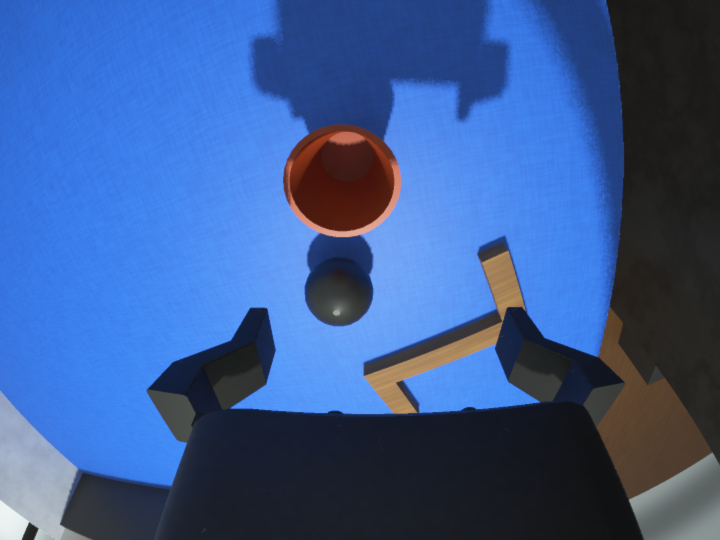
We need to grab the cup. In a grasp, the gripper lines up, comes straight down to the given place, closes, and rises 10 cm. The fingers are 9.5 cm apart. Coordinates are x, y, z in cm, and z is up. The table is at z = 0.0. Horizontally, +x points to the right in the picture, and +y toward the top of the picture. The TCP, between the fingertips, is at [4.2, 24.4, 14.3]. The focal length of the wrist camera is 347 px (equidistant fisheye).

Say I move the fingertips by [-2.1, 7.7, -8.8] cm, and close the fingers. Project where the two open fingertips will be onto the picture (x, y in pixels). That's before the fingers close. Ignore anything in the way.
[258, 115] and [430, 112]

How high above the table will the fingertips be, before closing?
5.5 cm

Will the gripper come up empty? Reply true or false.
true

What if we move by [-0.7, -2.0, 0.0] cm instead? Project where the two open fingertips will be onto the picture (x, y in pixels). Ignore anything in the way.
[263, 364] and [475, 364]

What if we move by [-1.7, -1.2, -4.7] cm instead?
[263, 291] and [438, 292]

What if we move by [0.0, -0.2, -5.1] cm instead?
[292, 271] and [469, 271]

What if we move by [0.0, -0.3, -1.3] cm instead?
[279, 316] and [490, 315]

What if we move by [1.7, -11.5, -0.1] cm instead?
[329, 464] and [475, 459]

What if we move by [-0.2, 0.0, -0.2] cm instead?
[267, 327] and [494, 326]

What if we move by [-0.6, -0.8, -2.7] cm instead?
[275, 306] and [469, 307]

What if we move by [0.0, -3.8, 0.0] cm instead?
[284, 391] and [480, 389]
